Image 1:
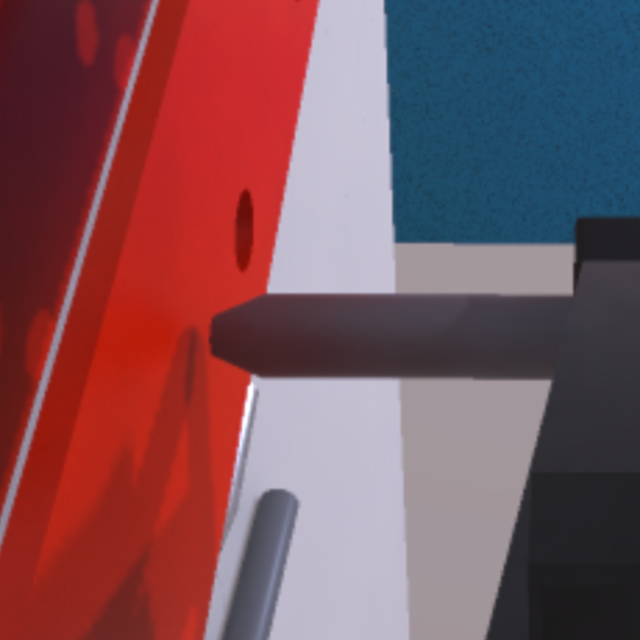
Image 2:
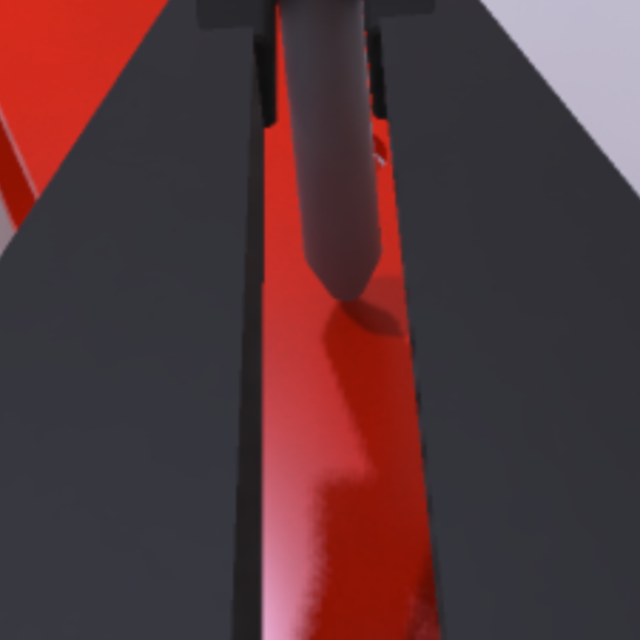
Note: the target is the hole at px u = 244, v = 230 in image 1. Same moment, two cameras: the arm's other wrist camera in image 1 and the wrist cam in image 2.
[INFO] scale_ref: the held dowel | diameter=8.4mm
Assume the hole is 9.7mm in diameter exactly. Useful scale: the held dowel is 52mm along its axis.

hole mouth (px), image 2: x=348, y=154
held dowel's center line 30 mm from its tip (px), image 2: x=324, y=56
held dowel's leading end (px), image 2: x=346, y=286
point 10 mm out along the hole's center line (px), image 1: x=330, y=231
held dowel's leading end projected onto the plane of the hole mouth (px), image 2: x=347, y=301
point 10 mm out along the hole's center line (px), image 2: x=342, y=87
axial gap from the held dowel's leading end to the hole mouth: 2 mm

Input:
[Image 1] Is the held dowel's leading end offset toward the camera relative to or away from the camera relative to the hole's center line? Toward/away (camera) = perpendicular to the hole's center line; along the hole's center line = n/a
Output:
toward
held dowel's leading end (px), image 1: x=214, y=335
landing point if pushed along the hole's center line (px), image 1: x=194, y=335
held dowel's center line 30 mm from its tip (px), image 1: x=509, y=336

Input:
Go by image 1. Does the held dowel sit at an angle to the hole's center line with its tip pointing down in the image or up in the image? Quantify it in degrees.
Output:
0°

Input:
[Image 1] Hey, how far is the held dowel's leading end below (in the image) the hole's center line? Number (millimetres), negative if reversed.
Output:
11

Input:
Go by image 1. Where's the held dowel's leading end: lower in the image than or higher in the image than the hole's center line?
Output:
lower
